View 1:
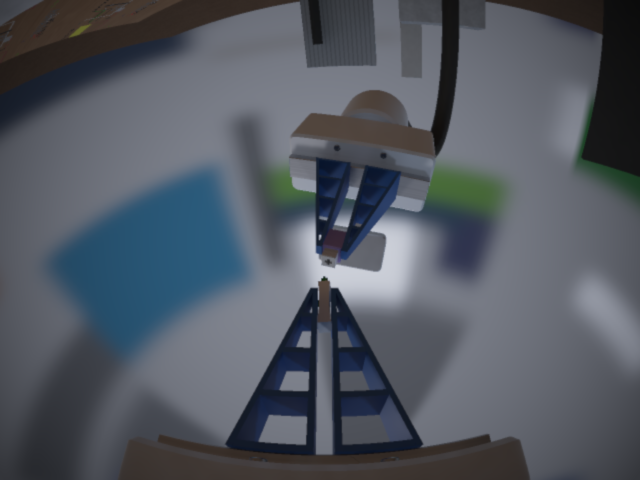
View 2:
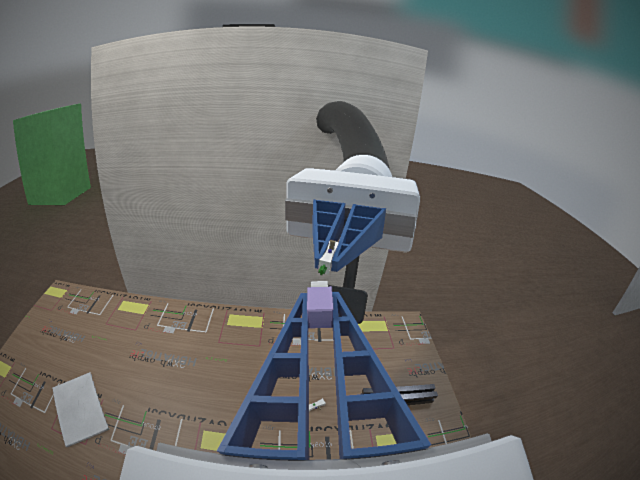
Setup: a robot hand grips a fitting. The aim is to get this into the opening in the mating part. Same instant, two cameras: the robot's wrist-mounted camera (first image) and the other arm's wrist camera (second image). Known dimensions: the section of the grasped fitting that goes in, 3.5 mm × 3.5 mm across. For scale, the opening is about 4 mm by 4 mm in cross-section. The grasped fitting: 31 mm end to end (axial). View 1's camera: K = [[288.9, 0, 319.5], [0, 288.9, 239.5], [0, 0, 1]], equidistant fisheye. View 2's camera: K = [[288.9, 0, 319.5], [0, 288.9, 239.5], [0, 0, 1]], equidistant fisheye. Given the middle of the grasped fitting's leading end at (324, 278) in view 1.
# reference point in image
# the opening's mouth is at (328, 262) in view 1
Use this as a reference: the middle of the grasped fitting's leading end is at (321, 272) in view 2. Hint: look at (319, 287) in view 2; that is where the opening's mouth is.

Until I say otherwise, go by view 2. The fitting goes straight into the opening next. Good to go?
No. Tilt the fitting's rear end 15° left, pivoting on its tip. Roll it 9° clockwise, as seen from its rear end. Shift the fitting 1.2 mm left and 1.1 mm farther from the camera. Then guide it straight in.
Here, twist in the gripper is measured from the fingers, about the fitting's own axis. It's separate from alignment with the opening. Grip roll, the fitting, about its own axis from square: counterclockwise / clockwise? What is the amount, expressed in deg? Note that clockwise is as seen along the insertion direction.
Hard to tell from this view: somewhere between 12° clockwise and 29° counterclockwise. A closer look or another angle would help.
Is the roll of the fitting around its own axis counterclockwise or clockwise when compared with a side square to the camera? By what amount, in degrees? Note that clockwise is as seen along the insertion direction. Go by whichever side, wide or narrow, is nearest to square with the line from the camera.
Unclear from this view: probably between 33° clockwise and 7° counterclockwise. A closer look or another angle would help.
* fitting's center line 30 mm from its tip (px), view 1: (324, 325)
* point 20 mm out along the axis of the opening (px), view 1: (317, 287)
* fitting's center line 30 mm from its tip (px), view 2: (333, 247)
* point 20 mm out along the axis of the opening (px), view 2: (318, 266)
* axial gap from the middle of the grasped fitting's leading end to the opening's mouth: 11.6 mm
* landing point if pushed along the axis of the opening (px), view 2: (321, 285)
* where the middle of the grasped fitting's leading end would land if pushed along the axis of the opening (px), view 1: (330, 264)
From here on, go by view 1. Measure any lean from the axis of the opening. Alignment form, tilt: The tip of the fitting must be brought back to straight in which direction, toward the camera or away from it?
The tip must be brought back 5° toward the camera.
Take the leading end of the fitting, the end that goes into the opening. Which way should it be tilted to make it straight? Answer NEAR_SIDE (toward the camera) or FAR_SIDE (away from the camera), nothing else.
NEAR_SIDE
